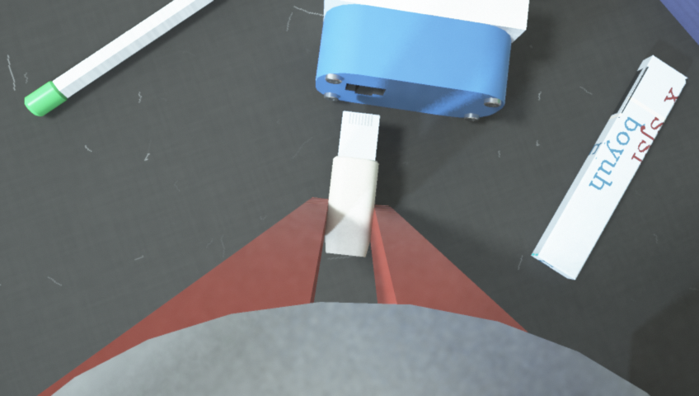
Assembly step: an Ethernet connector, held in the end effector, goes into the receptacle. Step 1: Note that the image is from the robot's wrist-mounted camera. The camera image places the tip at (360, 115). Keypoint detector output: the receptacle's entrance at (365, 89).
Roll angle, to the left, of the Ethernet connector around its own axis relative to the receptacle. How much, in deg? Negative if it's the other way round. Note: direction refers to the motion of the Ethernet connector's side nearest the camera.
2
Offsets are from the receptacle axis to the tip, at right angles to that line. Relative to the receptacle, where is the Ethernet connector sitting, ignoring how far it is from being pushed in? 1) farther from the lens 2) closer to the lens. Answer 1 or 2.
1
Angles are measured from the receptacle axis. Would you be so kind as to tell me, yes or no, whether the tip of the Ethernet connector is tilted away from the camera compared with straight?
Yes
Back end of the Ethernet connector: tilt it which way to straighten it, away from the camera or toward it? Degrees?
Away from the camera, 2°
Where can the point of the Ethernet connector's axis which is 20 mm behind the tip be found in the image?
(354, 176)
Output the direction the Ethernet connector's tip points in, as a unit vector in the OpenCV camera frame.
[0.11, -0.99, 0.11]
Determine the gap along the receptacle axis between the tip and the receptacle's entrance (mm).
7.3
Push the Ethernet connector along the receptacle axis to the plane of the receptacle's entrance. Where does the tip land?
(363, 93)
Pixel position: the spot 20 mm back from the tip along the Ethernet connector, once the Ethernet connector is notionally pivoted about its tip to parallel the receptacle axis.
(353, 176)
